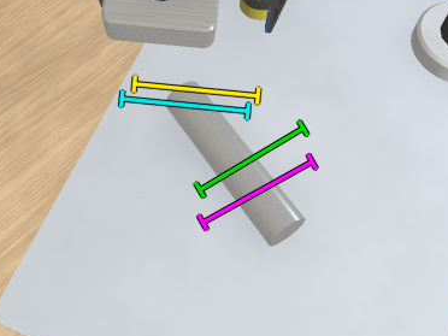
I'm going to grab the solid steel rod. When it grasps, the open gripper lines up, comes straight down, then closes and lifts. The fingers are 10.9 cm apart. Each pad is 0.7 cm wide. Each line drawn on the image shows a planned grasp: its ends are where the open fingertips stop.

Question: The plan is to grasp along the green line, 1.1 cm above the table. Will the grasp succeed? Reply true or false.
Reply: true
